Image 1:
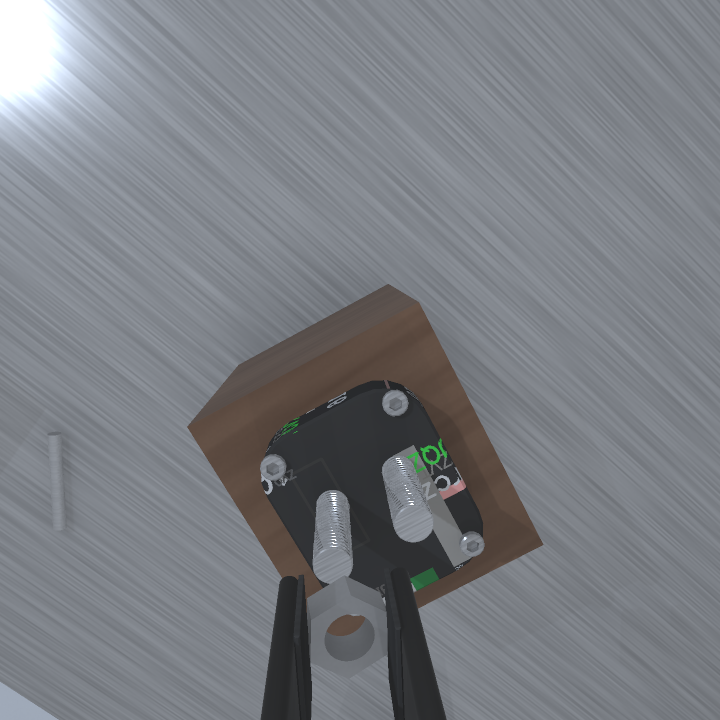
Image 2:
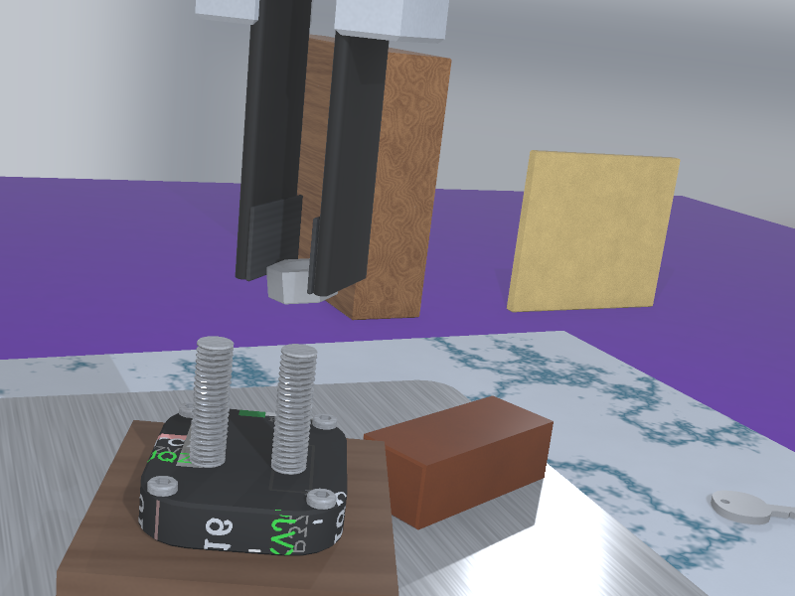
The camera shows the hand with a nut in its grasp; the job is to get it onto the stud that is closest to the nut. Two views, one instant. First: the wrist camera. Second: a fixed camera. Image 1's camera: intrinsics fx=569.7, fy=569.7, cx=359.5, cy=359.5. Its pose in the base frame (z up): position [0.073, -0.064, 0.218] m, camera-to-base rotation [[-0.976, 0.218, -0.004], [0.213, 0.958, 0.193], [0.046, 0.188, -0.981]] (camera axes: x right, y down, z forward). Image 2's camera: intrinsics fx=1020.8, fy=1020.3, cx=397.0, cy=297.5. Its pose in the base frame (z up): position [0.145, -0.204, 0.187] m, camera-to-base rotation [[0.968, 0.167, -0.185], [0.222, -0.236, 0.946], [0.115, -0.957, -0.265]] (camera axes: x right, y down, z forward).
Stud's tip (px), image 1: (332, 566)
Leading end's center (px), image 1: (343, 614)
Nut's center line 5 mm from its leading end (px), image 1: (347, 631)
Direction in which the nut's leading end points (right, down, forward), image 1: [-0.19, -0.14, 0.97]
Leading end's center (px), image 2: (303, 296)
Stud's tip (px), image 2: (299, 349)
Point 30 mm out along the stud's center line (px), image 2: (312, 211)
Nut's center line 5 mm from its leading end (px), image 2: (301, 273)
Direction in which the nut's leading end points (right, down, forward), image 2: [0.04, 0.97, 0.25]
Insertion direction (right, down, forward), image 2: [-0.11, 0.96, 0.27]
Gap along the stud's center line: 11 mm
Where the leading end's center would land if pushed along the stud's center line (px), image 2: (298, 344)
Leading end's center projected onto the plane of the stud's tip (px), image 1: (342, 579)
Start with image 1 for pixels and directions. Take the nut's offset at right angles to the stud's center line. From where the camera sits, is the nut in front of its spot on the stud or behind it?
behind
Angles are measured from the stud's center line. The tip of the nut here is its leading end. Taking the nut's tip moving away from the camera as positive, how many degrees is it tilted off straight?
3°
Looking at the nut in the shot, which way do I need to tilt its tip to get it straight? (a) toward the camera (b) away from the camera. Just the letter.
a
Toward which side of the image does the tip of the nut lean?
Left
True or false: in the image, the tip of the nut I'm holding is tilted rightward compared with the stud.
False
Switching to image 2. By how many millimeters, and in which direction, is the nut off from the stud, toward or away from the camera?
3 mm away from the camera
